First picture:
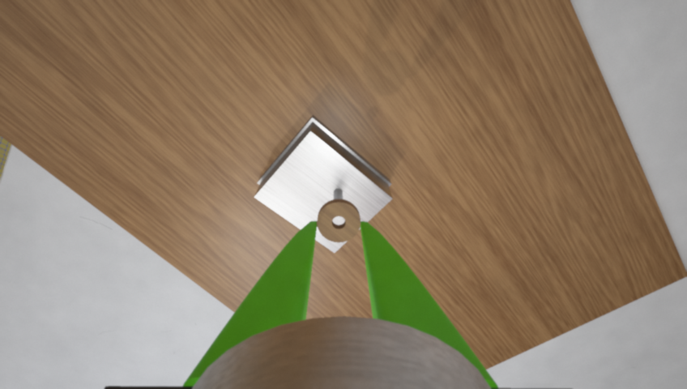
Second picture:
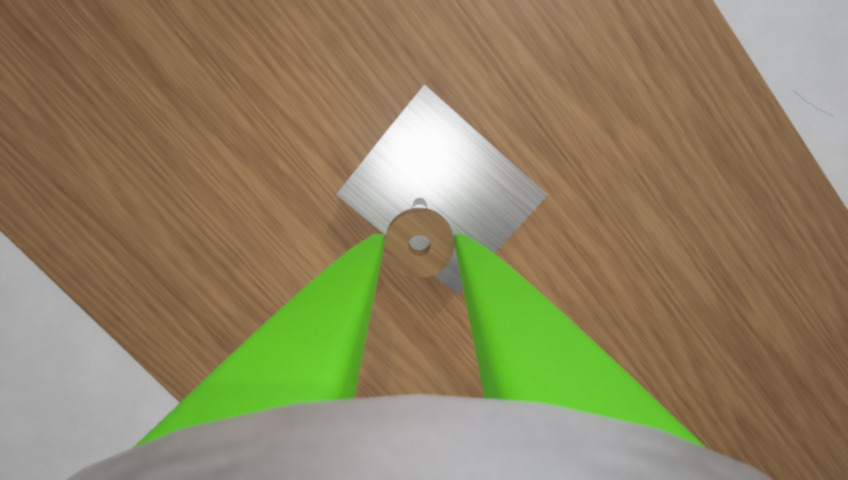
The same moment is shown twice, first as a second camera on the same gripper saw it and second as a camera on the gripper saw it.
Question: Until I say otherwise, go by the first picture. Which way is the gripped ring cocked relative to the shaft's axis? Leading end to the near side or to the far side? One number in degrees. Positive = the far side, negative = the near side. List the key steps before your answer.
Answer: If it were straight, the gripped ring would be seen about 31° from end-on
It's seen about 23° from end-on
Its rear end leans 31 - 23 = 8° to the near side, so its leading end points to the far side
Final answer: 8

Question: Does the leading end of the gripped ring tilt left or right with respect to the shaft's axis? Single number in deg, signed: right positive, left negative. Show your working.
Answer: Leading end at (338, 218)
10 mm back along its center line: (338, 225)
If it were straight, that would be at (338, 228)
The difference has a component of 0.0 px left
At about 1.87 px/mm, that's 0.0 / 1.87 = 0.0 mm
Its rear end leans asin(0.0 / 10) = 0° that way
Final answer: 0

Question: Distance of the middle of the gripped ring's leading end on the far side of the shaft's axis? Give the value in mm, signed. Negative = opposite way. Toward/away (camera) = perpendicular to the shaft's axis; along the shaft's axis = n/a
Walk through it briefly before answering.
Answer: Leading end at (338, 218), shaft at (338, 215)
Gap along the axis ≈ 15.7 mm
Pushed straight on, it lands at (338, 204)
Its miss has a component of 10.8 px to the near side
Scale that way ≈ 1.43 px/mm
Offset = 10.8 / 1.43 = 7.6 mm
Final answer: -7.6
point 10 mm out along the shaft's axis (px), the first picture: (338, 224)
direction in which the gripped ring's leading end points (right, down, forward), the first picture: [-0.01, -0.34, 0.94]
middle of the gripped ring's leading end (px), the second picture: (419, 240)
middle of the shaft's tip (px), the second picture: (419, 213)
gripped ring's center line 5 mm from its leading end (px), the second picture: (419, 244)
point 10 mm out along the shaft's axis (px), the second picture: (419, 216)
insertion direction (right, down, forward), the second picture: [0.01, -0.20, 0.98]
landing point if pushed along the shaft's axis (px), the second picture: (419, 232)
